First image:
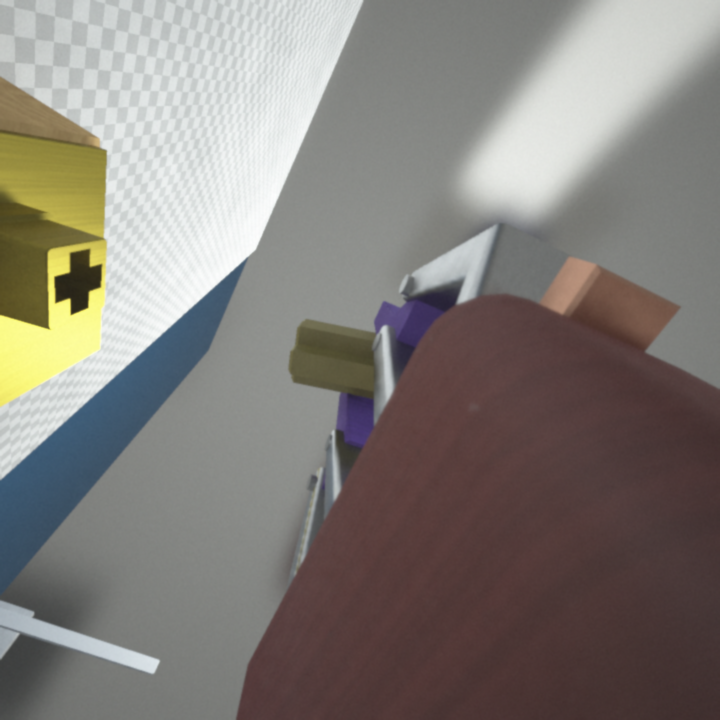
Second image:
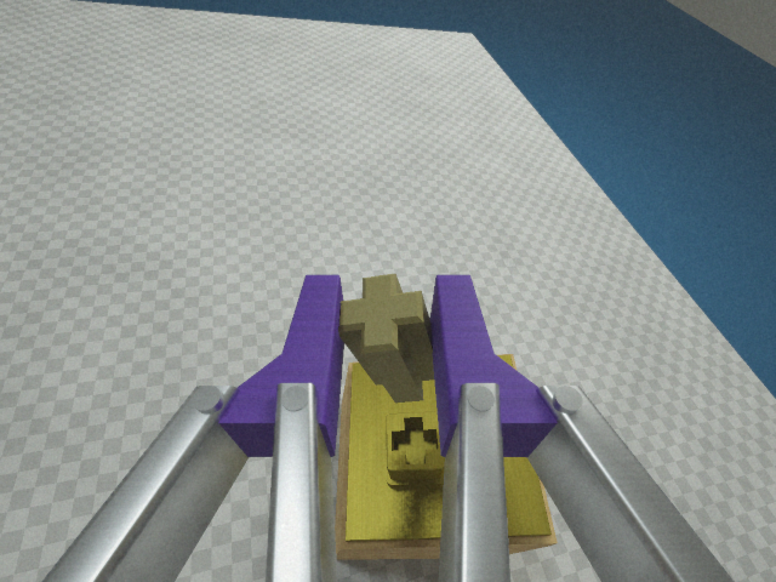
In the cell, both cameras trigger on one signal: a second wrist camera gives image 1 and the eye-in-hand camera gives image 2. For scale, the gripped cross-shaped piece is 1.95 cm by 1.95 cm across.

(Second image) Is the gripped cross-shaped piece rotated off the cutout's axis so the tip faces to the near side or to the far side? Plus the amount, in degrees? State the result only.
Far side, 4.1°
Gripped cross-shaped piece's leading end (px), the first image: (296, 350)
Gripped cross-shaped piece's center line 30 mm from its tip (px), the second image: (385, 324)
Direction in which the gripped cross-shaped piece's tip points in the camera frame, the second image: [0.22, 0.53, 0.82]
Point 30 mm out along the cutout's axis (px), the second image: (412, 415)
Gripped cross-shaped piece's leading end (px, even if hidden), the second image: (408, 370)
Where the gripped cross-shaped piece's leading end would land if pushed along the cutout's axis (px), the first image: (79, 282)
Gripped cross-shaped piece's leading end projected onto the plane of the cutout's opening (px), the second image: (414, 440)
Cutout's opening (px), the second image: (414, 439)
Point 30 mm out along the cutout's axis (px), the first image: (180, 313)
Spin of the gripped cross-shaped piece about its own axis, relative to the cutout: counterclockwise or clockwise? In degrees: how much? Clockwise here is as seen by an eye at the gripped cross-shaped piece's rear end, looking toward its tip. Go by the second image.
Clockwise, 0.9°
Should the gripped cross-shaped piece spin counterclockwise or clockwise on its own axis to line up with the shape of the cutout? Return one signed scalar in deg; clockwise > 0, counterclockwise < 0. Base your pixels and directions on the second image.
-0.9
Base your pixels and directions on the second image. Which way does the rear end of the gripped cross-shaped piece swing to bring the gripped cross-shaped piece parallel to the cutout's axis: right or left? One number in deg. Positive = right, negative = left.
8.7
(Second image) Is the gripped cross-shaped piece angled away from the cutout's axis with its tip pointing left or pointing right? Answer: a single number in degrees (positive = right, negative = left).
8.7
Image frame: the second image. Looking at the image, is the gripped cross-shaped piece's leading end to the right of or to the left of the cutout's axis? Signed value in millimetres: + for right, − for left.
0.0
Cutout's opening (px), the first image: (80, 282)
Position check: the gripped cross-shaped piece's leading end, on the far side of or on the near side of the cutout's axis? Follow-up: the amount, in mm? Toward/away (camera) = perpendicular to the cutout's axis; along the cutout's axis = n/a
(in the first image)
Near side, 0.1 mm
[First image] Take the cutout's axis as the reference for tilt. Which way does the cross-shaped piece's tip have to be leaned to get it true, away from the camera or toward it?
Toward
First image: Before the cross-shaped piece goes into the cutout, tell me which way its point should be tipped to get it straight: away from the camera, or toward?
Toward
